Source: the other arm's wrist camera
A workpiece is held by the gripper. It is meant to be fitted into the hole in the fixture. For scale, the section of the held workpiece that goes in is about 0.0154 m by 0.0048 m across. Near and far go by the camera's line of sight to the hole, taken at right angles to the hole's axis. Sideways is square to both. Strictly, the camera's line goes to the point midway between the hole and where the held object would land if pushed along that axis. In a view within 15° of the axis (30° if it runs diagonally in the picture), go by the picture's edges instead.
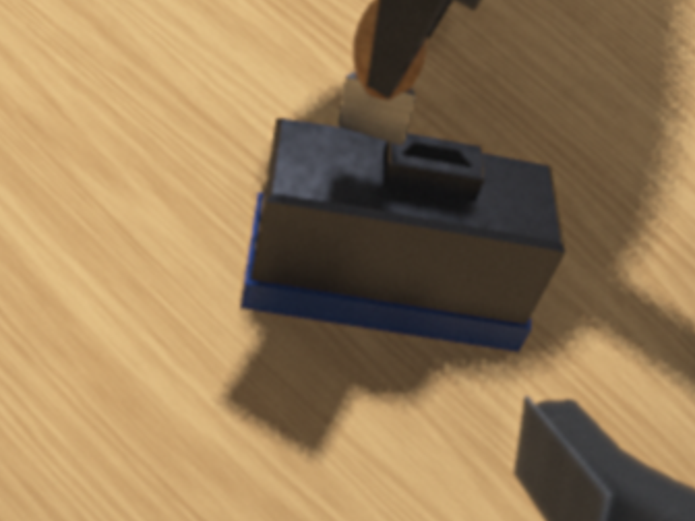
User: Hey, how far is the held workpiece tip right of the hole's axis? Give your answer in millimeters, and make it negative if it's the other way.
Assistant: -15.3

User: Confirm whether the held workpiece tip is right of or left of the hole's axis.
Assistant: left

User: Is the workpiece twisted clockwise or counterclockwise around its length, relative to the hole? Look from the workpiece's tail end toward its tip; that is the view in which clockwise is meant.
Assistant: clockwise

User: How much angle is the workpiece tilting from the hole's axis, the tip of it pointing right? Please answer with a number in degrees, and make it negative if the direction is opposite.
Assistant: 2

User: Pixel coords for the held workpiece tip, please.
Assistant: (372, 130)

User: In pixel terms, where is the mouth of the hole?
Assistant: (436, 153)

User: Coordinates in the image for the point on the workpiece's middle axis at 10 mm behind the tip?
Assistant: (380, 95)

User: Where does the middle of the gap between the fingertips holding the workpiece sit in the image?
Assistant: (395, 67)

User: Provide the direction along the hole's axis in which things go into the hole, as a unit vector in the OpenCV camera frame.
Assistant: [-0.06, 0.64, 0.76]

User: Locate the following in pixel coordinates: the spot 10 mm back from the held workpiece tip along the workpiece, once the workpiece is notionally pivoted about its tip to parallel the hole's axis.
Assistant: (381, 95)

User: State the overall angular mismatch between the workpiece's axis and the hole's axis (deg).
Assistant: 2
